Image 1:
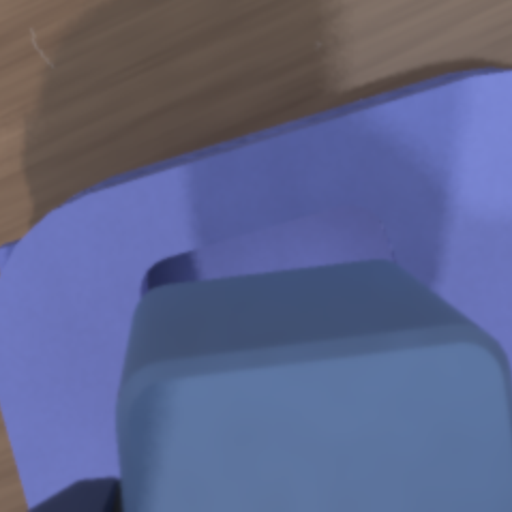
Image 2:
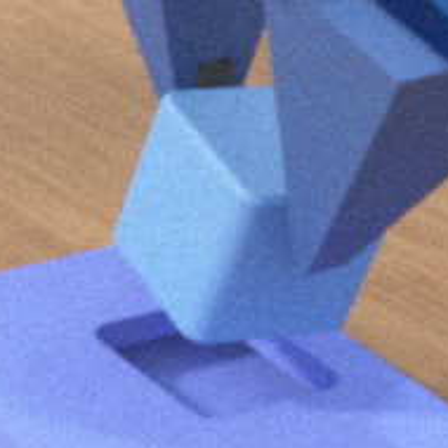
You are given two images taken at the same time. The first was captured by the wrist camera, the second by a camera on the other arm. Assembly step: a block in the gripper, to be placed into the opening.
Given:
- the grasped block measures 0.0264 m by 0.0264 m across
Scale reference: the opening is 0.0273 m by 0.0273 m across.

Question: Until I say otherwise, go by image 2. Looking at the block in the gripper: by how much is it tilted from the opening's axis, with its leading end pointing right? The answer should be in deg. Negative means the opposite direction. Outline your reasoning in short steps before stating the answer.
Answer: Leading end at (225, 284)
20 mm back along its center line: (273, 165)
If it were straight, that would be at (260, 155)
The difference has a component of 15.7 px right
At about 7.53 px/mm, that's 15.7 / 7.53 = 2.1 mm
Its tail end leans asin(2.1 / 20) = 6° that way, so its leading end points left
Answer: -6
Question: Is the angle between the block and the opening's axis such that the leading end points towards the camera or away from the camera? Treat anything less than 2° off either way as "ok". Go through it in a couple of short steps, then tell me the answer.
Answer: If it were straight, the block would be seen about 63° from end-on
It's seen about 58° from end-on
Its tail end leans 63 - 58 = 5° towards the camera, so its leading end points away from the camera
Answer: away
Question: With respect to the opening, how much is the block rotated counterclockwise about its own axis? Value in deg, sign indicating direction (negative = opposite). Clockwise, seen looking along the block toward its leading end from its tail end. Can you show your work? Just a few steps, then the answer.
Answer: Across its leading end, its midline runs from (150, 290) to (299, 278)
Matched to the opening, that would run from (159, 300) to (289, 268)
So it's rolled about 11° clockwise
Answer: -11
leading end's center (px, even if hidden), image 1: (286, 416)
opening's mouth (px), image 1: (290, 358)
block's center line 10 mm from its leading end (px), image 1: (303, 463)
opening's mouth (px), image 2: (216, 355)
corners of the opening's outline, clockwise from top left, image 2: (83, 328), (224, 292), (351, 382), (206, 424)
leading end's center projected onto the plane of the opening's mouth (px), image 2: (207, 353)
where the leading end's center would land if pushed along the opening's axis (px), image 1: (286, 370)
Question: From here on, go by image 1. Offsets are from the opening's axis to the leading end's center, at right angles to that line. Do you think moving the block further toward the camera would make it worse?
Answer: No
